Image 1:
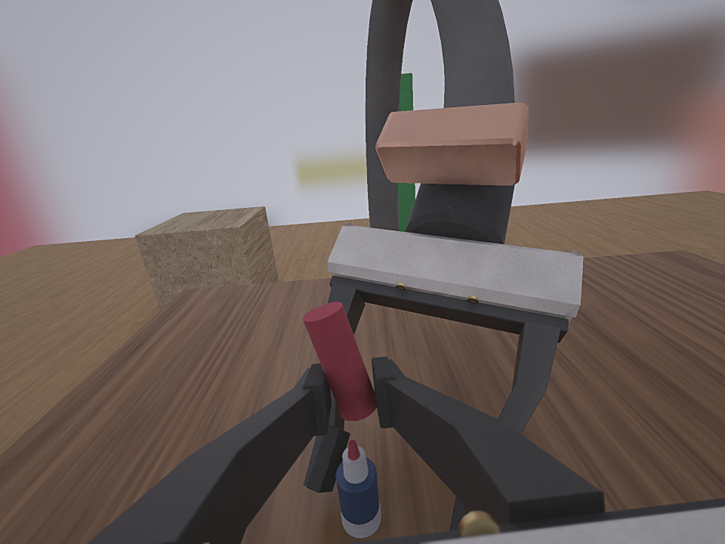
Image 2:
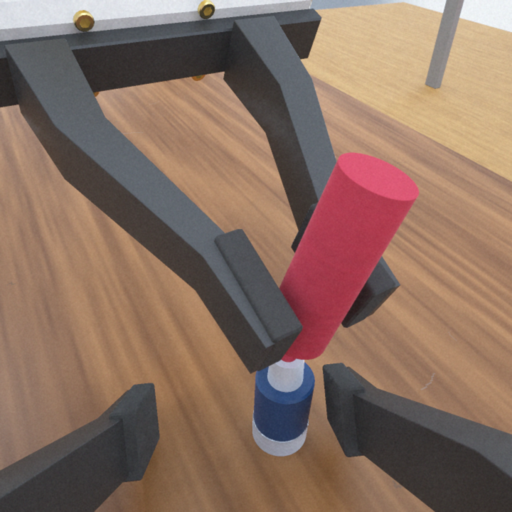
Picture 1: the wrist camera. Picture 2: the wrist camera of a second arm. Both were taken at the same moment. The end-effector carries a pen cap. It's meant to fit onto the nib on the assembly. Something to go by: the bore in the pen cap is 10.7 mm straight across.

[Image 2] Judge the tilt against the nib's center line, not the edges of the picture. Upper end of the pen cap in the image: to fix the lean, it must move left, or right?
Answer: left
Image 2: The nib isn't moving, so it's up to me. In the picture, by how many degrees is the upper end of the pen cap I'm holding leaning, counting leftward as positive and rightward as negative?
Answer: -15°
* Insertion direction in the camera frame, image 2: [-0.03, 0.78, 0.63]
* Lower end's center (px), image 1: (359, 407)
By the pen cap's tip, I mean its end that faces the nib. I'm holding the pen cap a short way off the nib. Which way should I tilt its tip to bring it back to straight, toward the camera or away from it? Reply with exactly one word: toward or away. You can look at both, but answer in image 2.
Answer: away
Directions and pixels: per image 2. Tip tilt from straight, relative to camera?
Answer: 3° toward the camera.
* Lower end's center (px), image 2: (294, 333)
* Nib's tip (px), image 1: (352, 443)
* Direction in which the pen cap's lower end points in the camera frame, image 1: [0.32, 0.92, 0.24]
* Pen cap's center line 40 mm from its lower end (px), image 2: (375, 180)
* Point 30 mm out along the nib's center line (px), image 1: (344, 377)
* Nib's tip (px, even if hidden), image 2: (289, 338)
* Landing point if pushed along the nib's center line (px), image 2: (291, 363)
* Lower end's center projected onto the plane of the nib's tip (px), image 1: (361, 428)
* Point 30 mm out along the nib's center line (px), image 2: (300, 242)
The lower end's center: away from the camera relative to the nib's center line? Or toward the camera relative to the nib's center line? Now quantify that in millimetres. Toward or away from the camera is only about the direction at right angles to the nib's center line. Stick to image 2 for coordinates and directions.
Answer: Toward, 7 mm
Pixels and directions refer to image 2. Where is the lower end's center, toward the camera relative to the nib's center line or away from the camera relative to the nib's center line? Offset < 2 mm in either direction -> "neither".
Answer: Toward
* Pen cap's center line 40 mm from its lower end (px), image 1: (323, 313)
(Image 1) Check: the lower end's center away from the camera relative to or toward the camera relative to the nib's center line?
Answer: Away
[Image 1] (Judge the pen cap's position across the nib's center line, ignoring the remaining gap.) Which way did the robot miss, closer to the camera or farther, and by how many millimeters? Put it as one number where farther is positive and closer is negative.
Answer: +6 mm
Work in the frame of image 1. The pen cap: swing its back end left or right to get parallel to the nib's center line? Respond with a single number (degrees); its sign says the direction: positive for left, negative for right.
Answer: -13
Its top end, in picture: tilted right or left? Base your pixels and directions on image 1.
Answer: left
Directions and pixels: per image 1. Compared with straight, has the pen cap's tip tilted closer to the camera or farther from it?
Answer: Closer to the camera.
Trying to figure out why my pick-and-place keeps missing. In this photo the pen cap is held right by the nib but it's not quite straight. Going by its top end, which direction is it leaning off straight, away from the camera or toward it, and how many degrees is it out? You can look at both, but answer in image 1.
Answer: Away from the camera, 8°
